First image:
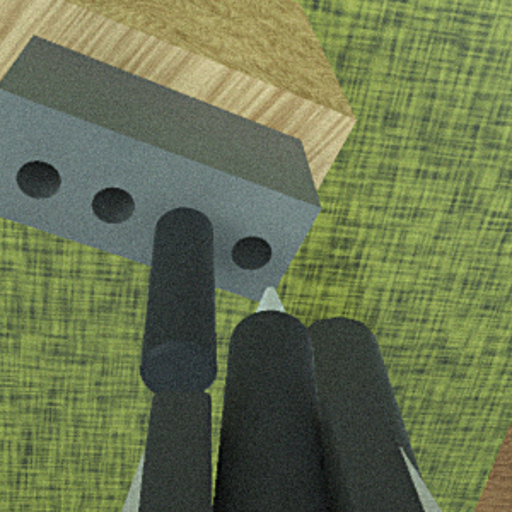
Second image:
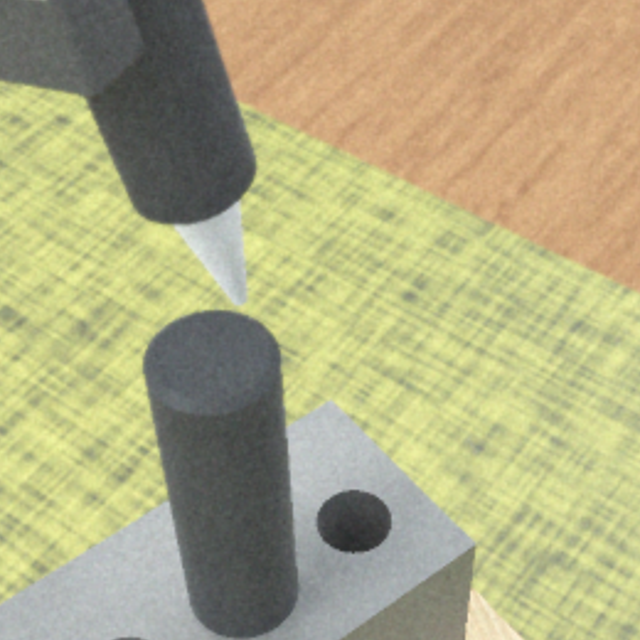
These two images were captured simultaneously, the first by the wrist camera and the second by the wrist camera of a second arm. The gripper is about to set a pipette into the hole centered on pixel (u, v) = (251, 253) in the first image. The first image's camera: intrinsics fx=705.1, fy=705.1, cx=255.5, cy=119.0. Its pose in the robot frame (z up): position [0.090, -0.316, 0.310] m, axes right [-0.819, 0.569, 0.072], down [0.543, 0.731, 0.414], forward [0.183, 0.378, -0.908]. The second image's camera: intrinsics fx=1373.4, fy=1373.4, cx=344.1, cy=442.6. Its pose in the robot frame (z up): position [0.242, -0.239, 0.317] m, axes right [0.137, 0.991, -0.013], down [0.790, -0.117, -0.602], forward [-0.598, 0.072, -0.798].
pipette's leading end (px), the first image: (270, 291)
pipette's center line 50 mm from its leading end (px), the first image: (270, 485)
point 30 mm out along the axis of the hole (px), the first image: (261, 337)
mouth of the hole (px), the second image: (354, 521)
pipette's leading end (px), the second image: (240, 299)
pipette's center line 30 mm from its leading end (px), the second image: (161, 98)
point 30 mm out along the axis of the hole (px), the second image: (352, 376)
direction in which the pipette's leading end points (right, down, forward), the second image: [0.20, 0.59, 0.78]
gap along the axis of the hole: 34.4 mm
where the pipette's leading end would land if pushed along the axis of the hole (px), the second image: (258, 471)
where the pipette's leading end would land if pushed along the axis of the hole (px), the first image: (257, 199)
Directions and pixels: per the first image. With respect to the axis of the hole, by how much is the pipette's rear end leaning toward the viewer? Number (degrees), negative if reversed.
10
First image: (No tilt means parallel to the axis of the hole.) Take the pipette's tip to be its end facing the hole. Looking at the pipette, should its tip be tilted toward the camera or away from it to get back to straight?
toward
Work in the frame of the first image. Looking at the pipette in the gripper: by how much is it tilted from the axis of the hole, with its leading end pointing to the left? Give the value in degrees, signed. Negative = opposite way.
-4
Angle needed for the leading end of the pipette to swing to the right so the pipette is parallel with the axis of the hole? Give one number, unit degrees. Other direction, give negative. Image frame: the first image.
-4
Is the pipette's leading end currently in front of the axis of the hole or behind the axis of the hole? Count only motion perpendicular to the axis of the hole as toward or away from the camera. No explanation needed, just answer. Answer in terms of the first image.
in front
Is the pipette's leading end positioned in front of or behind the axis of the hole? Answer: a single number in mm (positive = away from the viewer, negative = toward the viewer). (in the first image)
-15.1
